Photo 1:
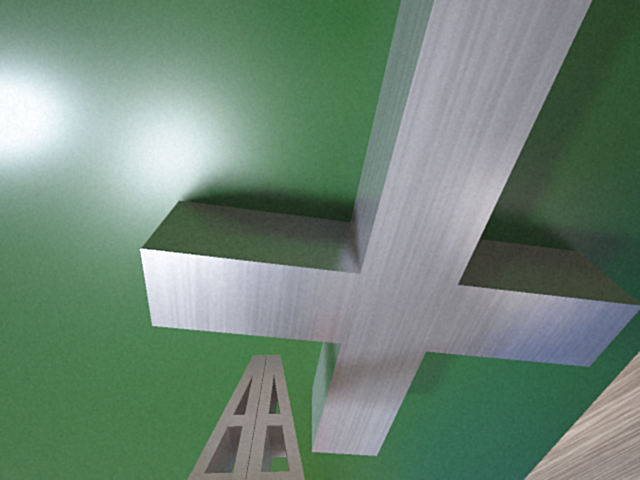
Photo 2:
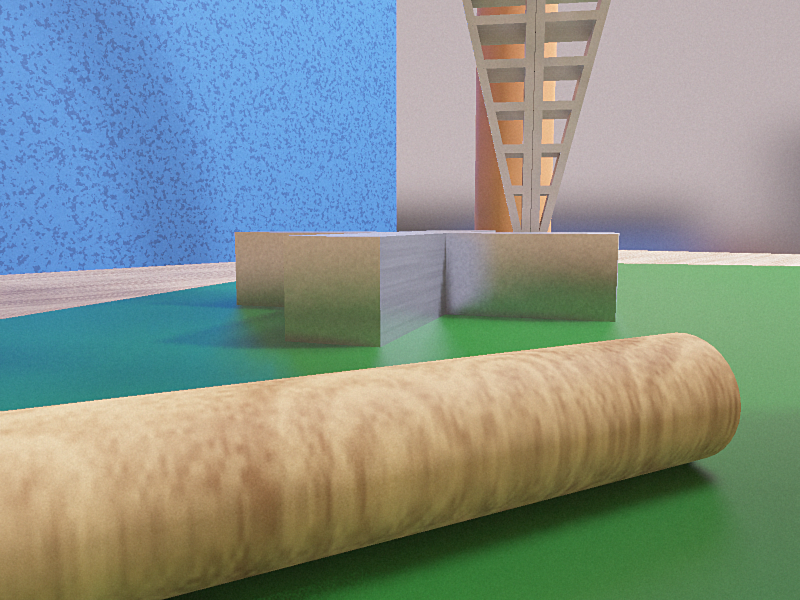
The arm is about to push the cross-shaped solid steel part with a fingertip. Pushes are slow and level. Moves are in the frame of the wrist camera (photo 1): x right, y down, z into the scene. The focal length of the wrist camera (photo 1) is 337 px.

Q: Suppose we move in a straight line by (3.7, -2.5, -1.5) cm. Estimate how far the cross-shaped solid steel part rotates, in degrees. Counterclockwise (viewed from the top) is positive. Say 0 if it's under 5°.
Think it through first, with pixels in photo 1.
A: The push goes from (268, 367) to (375, 306).
In photo 1, it goes mostly right.
The center of mass is at (387, 284). Projected to the push's height, it's at (390, 297).
The push's line passes through the center of mass.
Pushing right, through the center of mass, slides it with almost no turn.
Answer: 0
